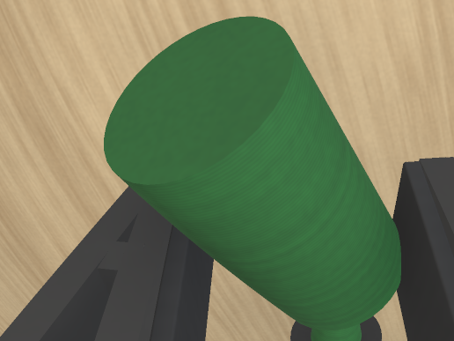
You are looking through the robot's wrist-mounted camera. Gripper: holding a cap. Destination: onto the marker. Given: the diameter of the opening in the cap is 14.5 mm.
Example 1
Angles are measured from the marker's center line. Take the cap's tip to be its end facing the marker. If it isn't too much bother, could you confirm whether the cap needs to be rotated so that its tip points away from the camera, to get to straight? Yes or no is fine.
No
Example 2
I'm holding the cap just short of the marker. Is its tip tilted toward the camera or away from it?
Away from the camera.
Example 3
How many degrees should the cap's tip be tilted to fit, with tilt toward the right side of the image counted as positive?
-20°
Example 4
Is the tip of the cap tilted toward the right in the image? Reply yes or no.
yes
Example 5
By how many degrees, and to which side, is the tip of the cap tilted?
20° to the right
